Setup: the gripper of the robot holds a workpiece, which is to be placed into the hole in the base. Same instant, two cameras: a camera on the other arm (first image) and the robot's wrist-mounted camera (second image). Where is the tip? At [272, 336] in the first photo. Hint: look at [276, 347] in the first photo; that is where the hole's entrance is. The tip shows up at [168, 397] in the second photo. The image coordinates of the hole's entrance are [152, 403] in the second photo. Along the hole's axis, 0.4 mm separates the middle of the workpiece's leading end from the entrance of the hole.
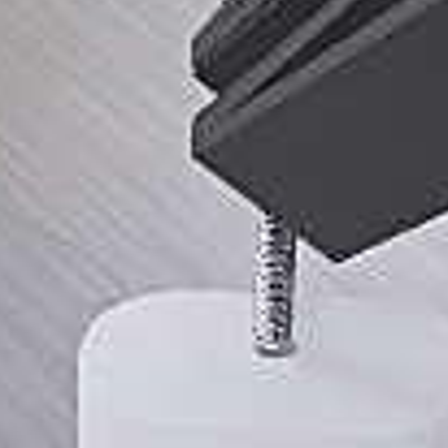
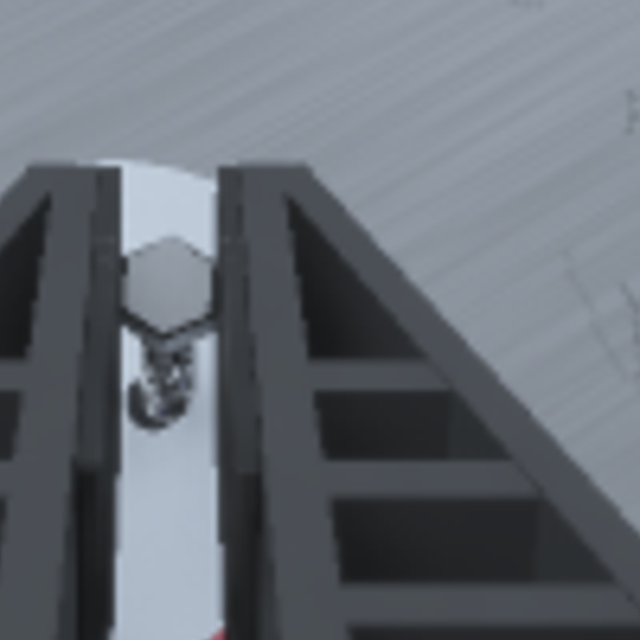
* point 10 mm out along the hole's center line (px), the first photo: [280, 231]
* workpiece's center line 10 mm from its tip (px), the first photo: [277, 235]
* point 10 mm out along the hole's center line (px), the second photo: [186, 362]
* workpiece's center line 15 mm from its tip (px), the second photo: [168, 330]
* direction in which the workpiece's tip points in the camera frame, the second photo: [0.00, 0.36, 0.93]
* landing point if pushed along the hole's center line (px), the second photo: [166, 398]
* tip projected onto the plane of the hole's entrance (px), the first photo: [272, 341]
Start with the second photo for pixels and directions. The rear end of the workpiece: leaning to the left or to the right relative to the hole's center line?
left
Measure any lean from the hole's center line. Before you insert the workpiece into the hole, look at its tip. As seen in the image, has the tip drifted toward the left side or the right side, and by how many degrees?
The right side, 11 degrees
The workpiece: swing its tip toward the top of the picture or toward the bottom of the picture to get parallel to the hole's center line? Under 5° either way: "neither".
neither
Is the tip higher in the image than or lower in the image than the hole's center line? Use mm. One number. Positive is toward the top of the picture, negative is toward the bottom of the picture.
0.3
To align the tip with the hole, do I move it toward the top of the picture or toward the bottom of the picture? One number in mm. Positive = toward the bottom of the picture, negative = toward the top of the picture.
0.3
